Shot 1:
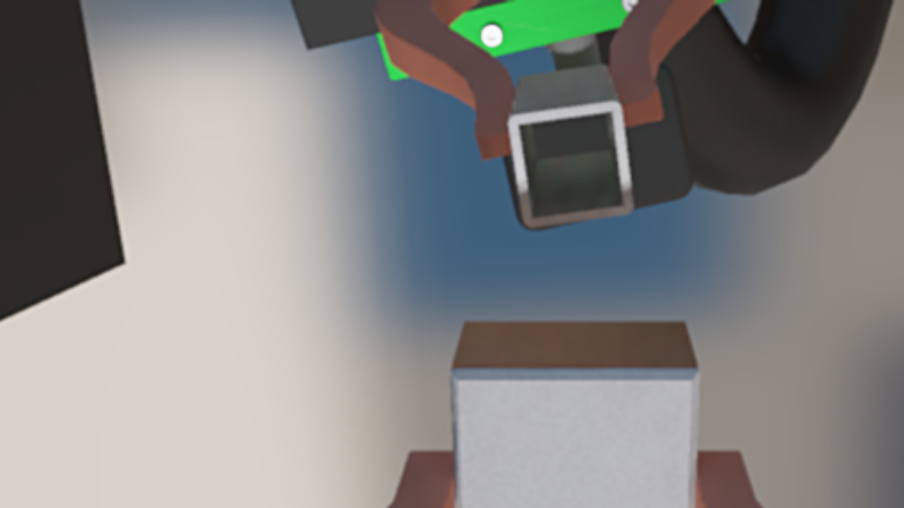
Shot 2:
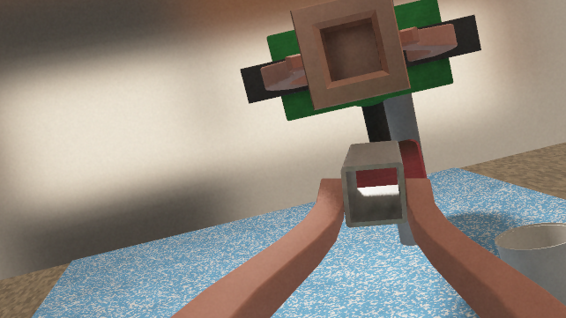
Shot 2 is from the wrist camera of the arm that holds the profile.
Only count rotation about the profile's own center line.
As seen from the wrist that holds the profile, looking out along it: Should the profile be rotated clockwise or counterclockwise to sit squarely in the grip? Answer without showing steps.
Clockwise

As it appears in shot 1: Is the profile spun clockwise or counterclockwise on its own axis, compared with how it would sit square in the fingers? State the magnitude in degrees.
Clockwise, 5°

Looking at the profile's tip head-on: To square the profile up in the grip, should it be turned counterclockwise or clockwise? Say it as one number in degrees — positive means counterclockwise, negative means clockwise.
5
